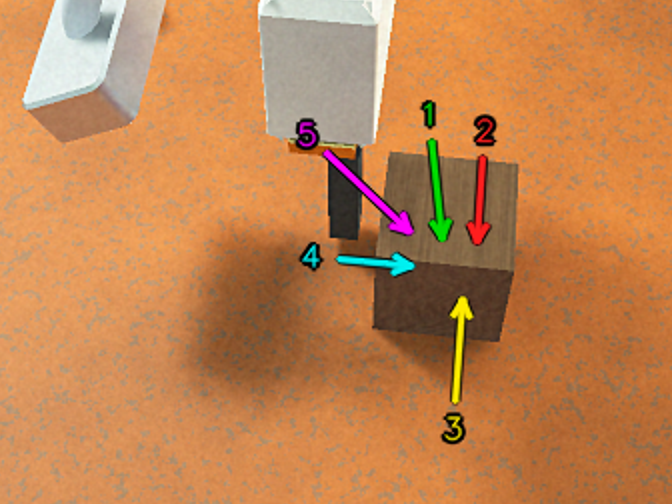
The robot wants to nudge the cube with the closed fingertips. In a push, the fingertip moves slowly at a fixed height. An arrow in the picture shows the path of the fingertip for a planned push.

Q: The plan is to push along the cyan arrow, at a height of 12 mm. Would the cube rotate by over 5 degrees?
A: No.
